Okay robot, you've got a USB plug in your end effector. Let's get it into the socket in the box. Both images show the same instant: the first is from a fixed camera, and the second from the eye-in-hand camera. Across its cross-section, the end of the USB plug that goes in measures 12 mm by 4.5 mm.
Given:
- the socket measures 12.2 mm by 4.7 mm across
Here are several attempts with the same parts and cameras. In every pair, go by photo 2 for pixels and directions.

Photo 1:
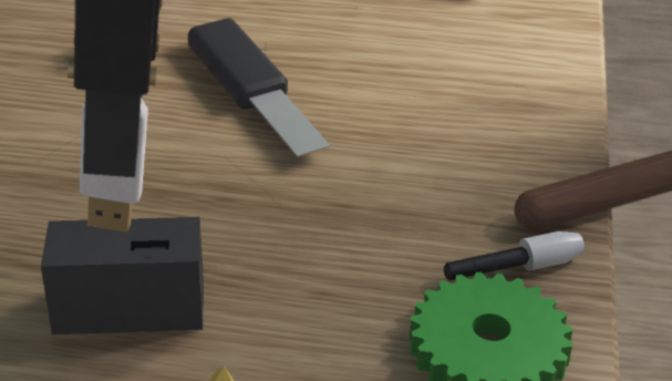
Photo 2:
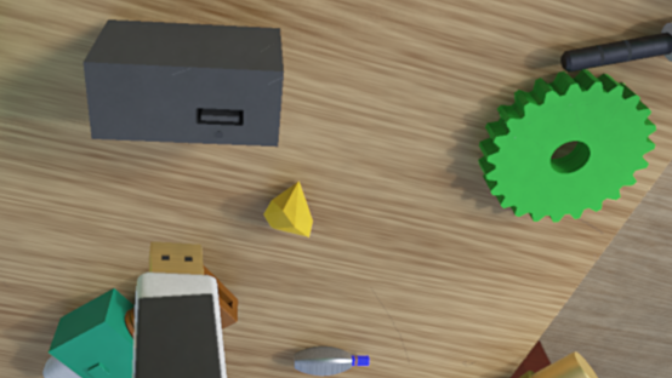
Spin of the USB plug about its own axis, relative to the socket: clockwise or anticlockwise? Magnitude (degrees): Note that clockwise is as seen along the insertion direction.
8 degrees clockwise

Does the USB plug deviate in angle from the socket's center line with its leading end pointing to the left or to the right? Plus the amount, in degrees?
7 degrees left

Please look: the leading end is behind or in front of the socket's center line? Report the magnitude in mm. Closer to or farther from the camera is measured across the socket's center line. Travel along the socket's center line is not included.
22.4 mm behind

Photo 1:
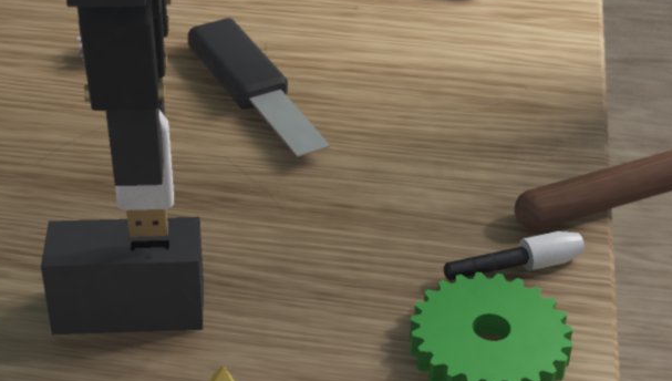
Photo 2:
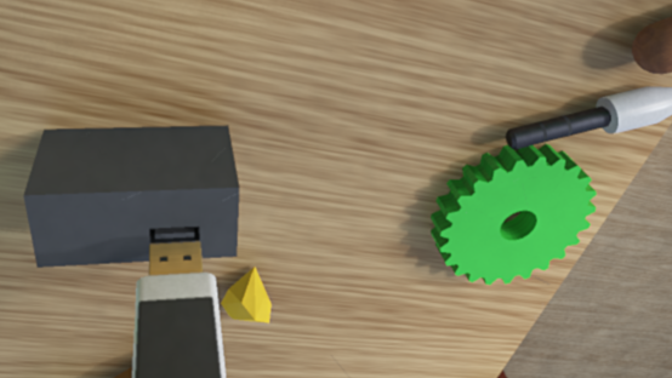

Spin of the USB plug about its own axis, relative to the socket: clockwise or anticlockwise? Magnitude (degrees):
0 degrees

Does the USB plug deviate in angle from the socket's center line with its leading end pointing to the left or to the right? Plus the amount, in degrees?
0 degrees

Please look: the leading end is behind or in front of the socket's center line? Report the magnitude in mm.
0.0 mm

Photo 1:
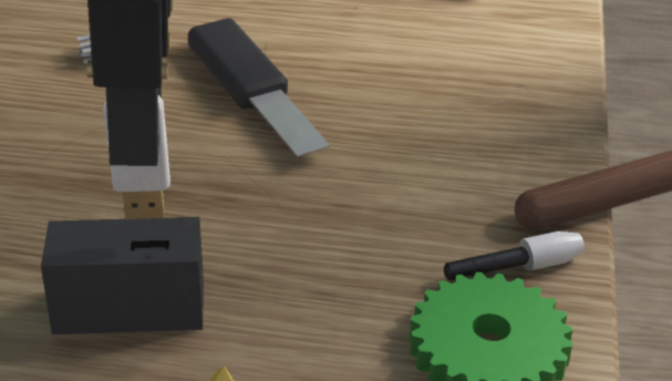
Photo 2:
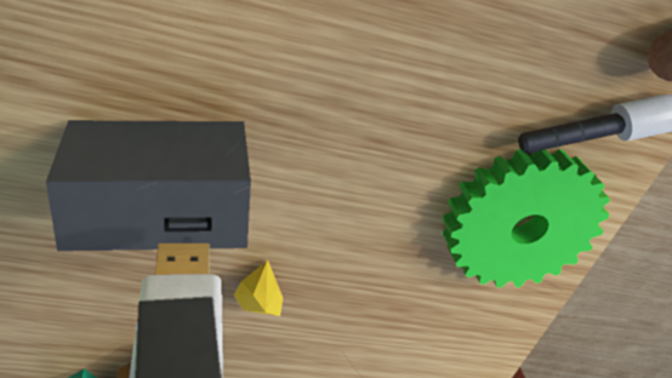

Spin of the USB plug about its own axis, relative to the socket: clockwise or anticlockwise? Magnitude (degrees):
0 degrees

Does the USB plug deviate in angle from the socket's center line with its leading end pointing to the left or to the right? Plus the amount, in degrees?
1 degree right

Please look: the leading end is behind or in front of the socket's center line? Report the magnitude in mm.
1.5 mm in front

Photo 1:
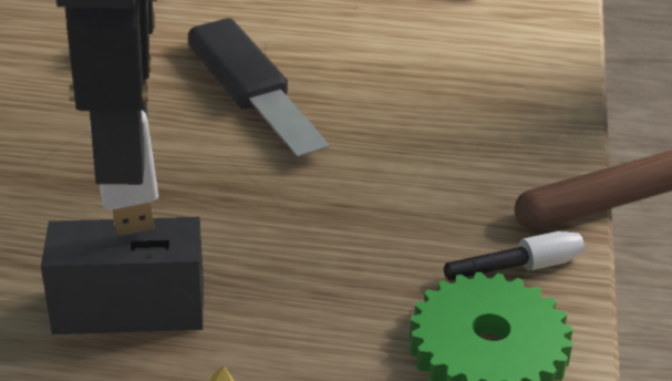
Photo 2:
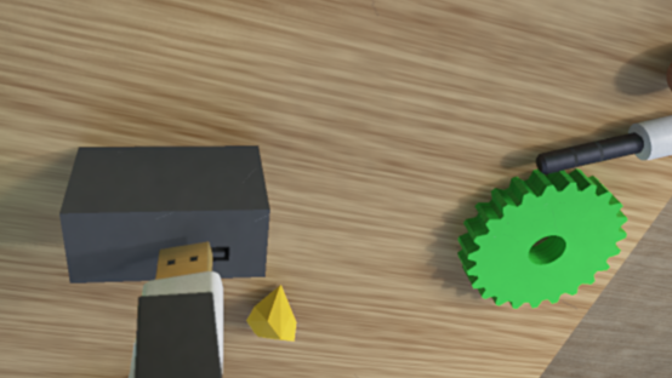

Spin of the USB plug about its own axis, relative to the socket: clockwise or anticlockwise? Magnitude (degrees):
12 degrees anticlockwise

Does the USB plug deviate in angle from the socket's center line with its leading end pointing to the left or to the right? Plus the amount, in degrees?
3 degrees right

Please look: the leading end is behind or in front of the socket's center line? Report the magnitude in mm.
4.1 mm in front

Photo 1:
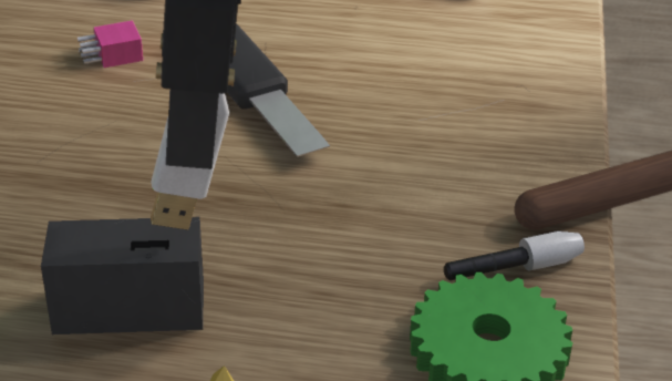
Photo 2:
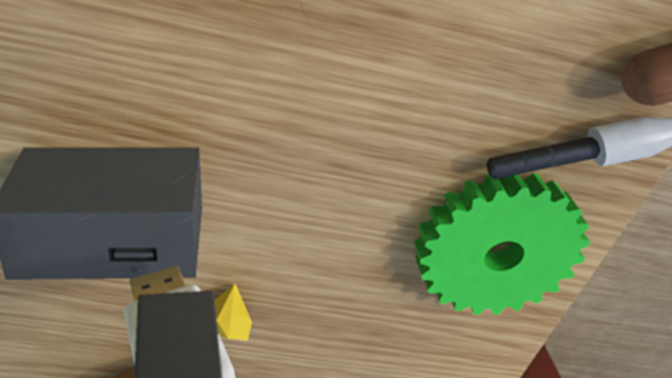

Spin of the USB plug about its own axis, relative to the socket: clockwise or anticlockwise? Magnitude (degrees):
7 degrees anticlockwise

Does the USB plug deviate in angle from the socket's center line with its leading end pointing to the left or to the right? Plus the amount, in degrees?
13 degrees left

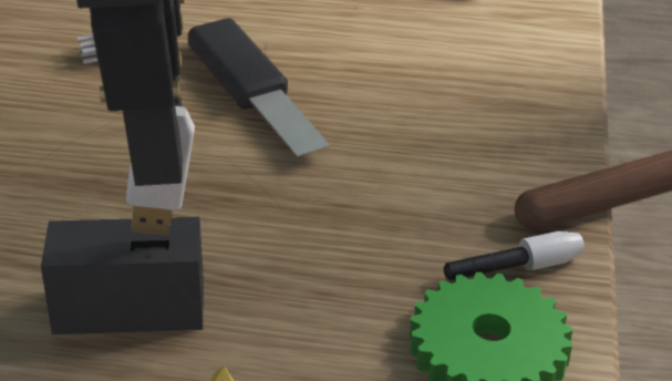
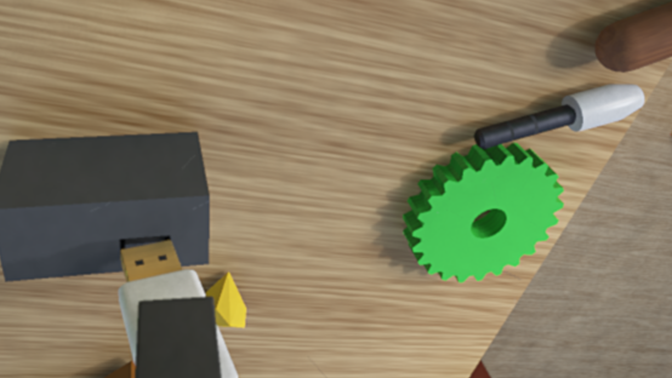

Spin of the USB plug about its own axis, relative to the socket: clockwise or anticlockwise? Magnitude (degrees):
0 degrees

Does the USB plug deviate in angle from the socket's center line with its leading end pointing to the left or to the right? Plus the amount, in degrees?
10 degrees left

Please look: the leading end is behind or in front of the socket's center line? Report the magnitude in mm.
2.0 mm in front
